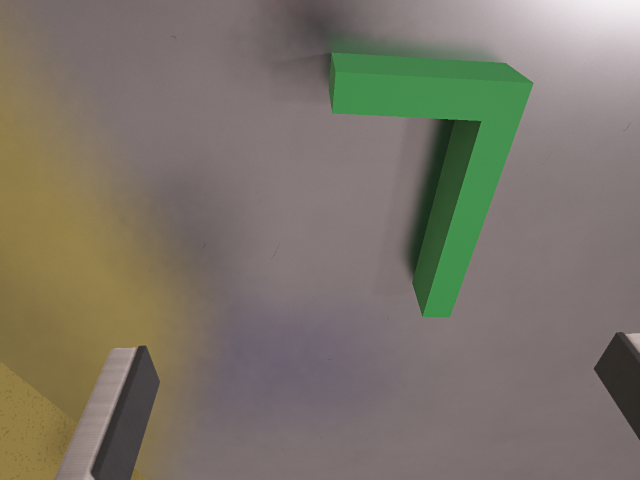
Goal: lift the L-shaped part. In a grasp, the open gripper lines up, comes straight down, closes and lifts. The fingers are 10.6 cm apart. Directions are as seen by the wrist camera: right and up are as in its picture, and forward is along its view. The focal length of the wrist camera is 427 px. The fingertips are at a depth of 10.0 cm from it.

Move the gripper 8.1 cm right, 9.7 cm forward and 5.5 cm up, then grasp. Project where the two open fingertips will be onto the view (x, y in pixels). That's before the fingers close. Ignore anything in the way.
(411, 183) and (637, 179)

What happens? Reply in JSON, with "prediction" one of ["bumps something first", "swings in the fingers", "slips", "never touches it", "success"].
{"prediction": "success"}

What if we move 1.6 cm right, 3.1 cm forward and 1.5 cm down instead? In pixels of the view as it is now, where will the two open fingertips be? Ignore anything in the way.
(246, 382) and (587, 372)

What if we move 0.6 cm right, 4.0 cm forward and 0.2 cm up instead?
(222, 322) and (542, 313)

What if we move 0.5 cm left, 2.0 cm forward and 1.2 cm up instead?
(165, 299) and (539, 290)

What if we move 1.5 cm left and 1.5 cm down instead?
(90, 426) and (541, 411)

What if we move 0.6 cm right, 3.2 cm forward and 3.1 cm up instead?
(214, 232) and (555, 224)

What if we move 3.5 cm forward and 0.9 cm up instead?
(197, 300) and (530, 292)
